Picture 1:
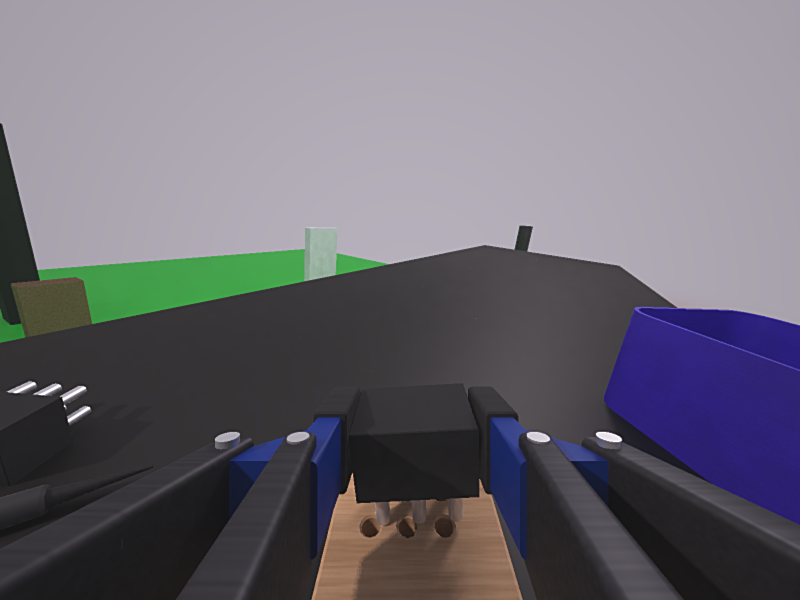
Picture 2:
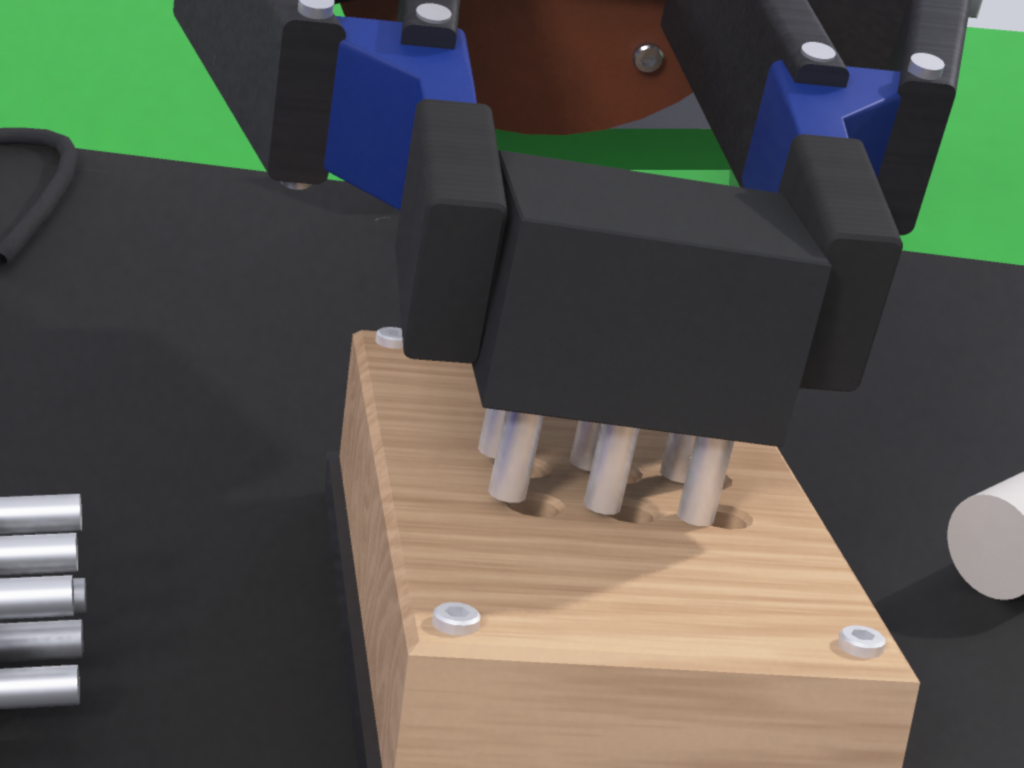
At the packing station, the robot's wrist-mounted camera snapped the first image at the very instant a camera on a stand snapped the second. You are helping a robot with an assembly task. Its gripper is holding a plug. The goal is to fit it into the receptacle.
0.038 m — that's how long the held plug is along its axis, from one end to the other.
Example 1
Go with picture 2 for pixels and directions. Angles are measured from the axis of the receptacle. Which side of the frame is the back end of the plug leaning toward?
Right
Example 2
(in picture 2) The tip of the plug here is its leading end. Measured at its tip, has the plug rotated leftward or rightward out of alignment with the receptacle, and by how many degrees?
Leftward, 4°
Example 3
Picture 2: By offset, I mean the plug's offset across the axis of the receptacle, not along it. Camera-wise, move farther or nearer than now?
Farther
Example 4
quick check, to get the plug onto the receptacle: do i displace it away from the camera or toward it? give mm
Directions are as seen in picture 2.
away from the camera, 2.5 mm
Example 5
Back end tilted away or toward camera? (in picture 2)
toward
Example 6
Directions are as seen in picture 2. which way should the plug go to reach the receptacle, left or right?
right
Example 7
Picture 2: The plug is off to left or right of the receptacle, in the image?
Left
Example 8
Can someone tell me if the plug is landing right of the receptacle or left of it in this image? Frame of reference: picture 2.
It's landing left of it.
